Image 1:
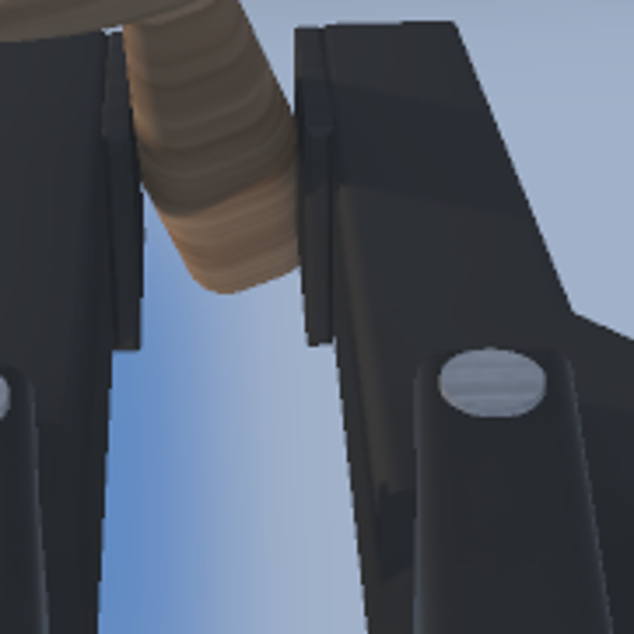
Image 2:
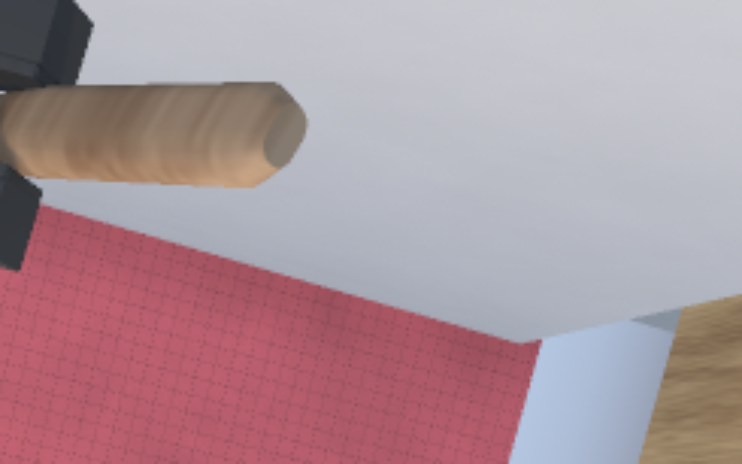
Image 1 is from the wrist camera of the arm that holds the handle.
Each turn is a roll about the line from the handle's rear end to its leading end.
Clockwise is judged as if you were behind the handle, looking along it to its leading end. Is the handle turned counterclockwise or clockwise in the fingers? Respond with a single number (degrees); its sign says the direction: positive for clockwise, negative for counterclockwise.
-18

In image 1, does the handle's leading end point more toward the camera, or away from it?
away

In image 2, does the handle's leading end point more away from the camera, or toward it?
toward
